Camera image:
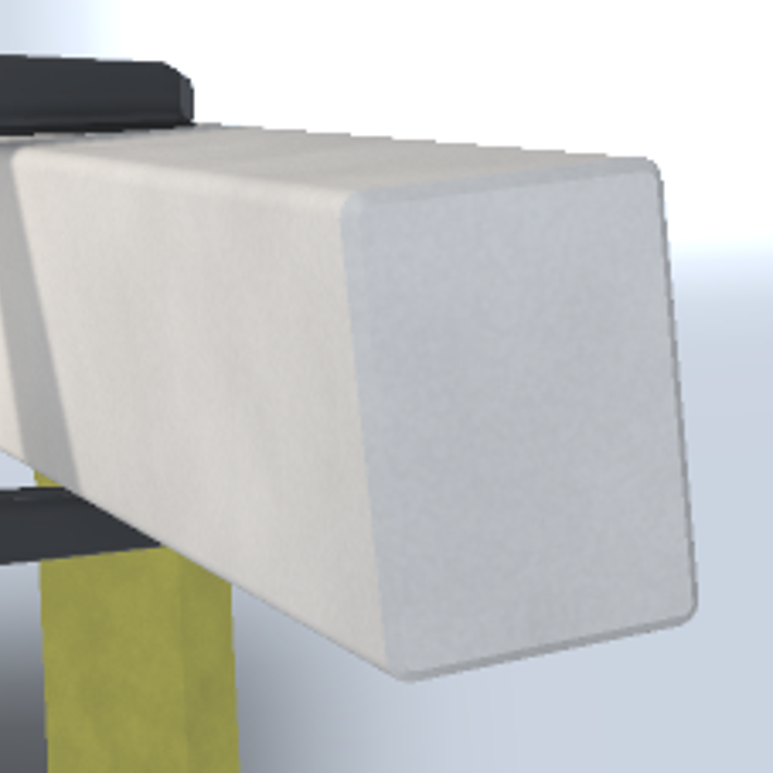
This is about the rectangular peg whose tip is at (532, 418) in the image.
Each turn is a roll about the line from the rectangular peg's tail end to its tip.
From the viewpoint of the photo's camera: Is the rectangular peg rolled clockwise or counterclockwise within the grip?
Counterclockwise
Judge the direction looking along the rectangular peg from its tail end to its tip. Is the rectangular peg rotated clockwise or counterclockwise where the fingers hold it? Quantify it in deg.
7° clockwise
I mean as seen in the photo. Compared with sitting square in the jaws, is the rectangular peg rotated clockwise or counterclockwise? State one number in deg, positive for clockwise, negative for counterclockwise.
-7
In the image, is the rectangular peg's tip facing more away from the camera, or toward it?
Toward
